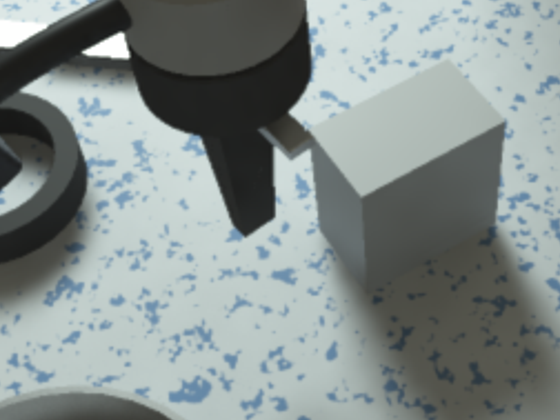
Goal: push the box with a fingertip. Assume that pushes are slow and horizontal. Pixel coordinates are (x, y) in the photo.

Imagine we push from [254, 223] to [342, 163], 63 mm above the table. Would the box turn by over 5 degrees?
Yes
